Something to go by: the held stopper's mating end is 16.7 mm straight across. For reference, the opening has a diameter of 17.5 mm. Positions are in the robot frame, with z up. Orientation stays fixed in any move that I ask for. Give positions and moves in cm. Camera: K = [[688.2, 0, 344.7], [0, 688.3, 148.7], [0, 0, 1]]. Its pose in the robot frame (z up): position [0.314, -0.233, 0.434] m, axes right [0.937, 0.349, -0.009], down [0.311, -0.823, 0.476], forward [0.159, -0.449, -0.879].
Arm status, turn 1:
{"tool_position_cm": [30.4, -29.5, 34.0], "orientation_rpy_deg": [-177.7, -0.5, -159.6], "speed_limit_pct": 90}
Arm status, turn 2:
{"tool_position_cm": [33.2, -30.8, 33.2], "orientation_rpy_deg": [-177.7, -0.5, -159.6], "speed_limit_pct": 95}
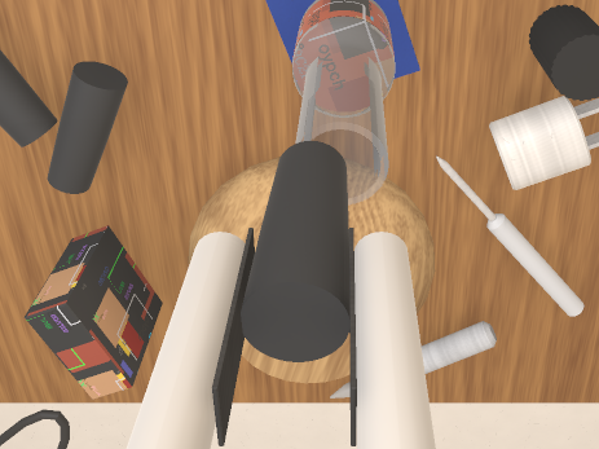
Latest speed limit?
95%
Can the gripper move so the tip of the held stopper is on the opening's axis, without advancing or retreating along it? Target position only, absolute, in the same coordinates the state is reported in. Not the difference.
[33.8, -30.6, 33.2]
